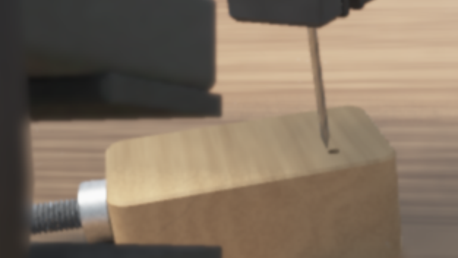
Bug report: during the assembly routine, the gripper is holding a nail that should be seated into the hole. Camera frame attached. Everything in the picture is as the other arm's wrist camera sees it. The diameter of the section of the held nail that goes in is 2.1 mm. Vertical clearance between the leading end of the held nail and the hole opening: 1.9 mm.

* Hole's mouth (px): (334, 151)
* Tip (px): (326, 148)
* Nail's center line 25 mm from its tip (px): (314, 48)
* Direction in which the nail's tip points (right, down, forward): [0.06, 0.81, 0.58]
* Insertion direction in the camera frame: [0.07, 0.91, 0.41]
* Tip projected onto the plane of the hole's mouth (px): (327, 156)
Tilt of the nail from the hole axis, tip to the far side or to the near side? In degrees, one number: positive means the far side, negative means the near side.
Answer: 11
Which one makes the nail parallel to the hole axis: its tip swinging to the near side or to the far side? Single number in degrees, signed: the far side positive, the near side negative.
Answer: -11
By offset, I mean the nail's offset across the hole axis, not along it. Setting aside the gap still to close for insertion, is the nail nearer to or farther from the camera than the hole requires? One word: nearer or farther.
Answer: nearer
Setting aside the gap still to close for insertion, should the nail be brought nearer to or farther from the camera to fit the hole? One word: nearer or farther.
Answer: farther
